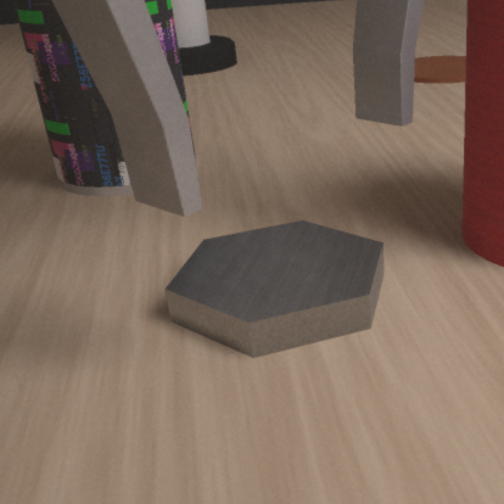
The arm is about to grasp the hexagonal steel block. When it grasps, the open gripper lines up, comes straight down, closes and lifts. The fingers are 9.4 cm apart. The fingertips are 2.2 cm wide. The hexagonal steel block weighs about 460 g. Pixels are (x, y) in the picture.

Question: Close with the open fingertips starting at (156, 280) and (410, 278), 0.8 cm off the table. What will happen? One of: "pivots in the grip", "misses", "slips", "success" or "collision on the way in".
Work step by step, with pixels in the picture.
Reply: Way in: clear.
The fingers overlap it by 0.6 cm from their tips.
Width at the pads: 7.2 cm
Once gripped, the pads press on it head-on.
Weight: about 460 g
Center of mass: (281, 280), 0.1 cm horizontally from the middle of where it's gripped
The pads can hold that.
Answer: success
